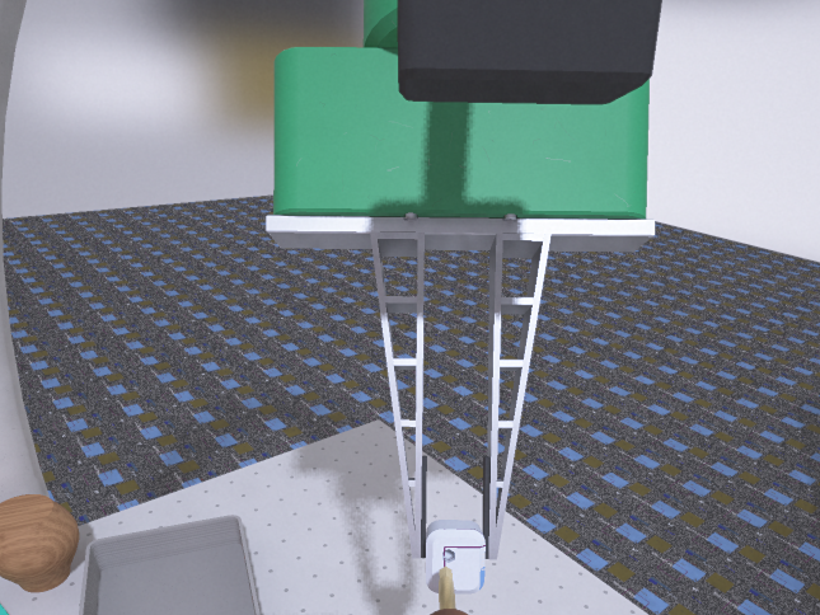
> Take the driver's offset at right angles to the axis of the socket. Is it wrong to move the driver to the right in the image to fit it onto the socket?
No
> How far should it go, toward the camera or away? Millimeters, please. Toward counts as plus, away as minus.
+2 mm
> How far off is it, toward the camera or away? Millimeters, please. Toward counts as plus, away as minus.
-2 mm
